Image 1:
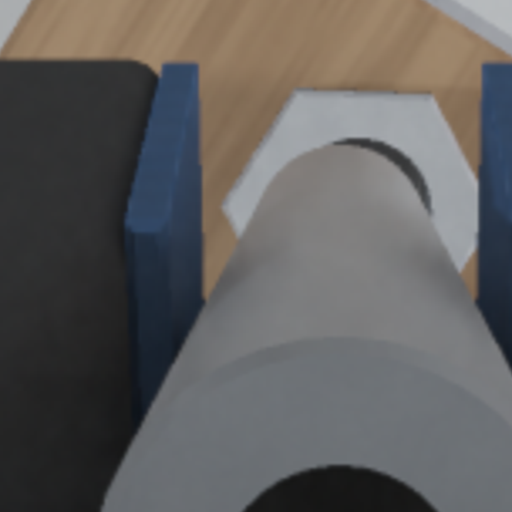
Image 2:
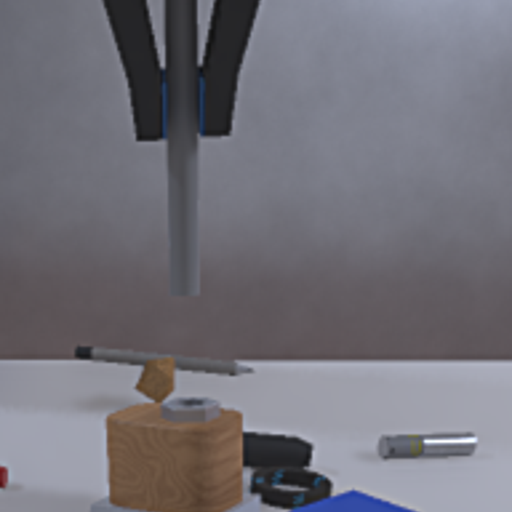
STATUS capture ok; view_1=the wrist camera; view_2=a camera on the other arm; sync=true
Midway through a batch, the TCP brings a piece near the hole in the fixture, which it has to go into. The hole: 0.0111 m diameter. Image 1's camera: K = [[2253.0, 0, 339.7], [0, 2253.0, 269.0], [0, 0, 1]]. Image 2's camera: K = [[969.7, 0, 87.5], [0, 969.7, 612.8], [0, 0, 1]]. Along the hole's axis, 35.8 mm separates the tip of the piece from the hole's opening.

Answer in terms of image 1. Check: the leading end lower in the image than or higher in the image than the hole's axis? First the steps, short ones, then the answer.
Leading end at (340, 230), hole at (358, 211)
Gap along the axis ≈ 35.8 mm
Pushed straight in, it lands at (340, 191)
Its miss has a component of 20.5 px toward the top of the picture
Scale that way ≈ 13.29 px/mm
Offset = 20.5 / 13.29 = 1.5 mm
=> Higher
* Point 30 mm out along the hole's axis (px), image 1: (362, 247)
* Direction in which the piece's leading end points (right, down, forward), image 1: [0.00, -0.10, 1.00]
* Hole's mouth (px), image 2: (190, 402)
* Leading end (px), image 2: (184, 294)
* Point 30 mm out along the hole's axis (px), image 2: (189, 313)
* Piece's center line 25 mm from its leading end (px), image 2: (183, 214)
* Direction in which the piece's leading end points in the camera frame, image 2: [0.06, 0.91, 0.41]
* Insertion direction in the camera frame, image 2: [0.06, 0.91, 0.41]
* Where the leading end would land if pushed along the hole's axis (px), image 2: (186, 401)
